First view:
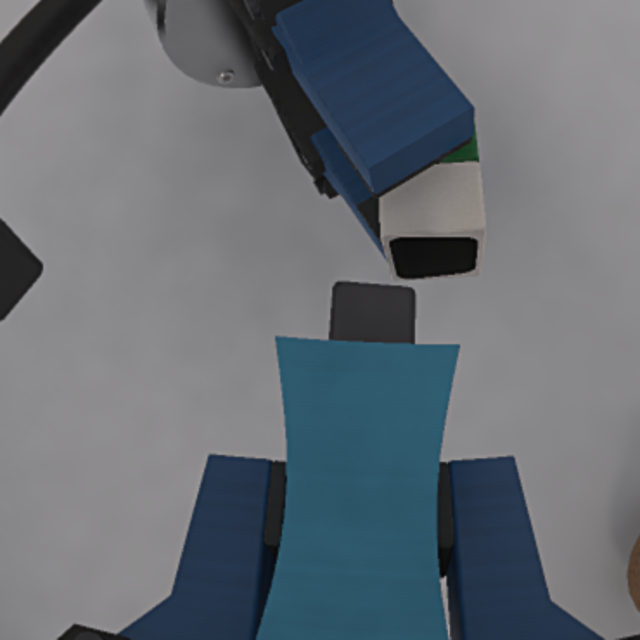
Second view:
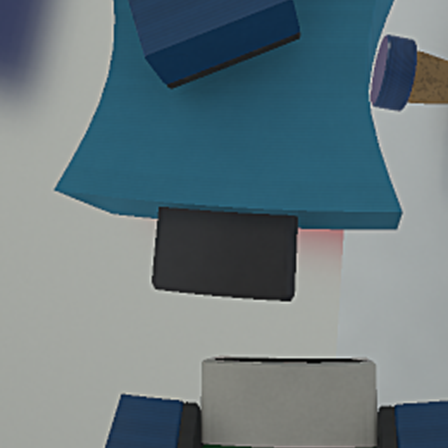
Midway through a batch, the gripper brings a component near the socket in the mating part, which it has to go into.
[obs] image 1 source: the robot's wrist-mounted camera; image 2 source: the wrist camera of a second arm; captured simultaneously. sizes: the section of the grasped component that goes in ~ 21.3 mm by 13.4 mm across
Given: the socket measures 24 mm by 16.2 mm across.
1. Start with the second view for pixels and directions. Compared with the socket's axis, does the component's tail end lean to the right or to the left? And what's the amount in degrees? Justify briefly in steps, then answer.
Tip at [228, 296]
30 mm back along its center line: [242, 112]
If it were straight, that would be at [236, 115]
The difference has a component of 6.4 px to the right
At about 6.05 px/mm, that's 6.4 / 6.05 = 1.1 mm
Its tail end leans asin(1.1 / 30) = 2° that way, so its tip points to the left
Final answer: right, 2°

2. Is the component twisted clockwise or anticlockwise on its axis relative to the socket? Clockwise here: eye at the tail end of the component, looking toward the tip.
clockwise

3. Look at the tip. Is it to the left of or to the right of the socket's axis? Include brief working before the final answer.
Tip at [228, 296], socket at [290, 360]
Gap along the axis ≈ 10.2 mm
Pushed straight in, it lands at [227, 361]
Its miss has a component of 63.6 px to the left
Scale that way ≈ 6.43 px/mm
Offset = 63.6 / 6.43 = 9.9 mm
Final answer: left

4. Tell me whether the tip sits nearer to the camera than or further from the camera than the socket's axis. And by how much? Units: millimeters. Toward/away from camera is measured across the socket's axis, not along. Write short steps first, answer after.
The second view: tip at [228, 296], socket at [290, 360]
The first view: tip at [375, 297], socket at [435, 258]
Let g be the gap along the axis, d the offset away from the second view's camera, and s the offset to the right in the second view
s ≈ -9.9 mm
In the second view it looks 9.7 mm out along the axis: 1.0 g + 0.05 d = 9.7
In the first view it looks -10.5 mm across the axis (right is positive): 1.0 d + 0.09 s = -10.5
Solving: g = 10.2 mm, d = -9.6 mm
Final answer: nearer, 9.6 mm

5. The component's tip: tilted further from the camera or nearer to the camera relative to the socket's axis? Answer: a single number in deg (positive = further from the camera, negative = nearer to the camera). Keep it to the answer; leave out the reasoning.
3
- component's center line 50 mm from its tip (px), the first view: [363, 582]
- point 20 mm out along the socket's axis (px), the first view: [440, 358]
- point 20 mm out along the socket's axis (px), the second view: [291, 246]
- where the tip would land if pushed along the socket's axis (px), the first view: [375, 244]
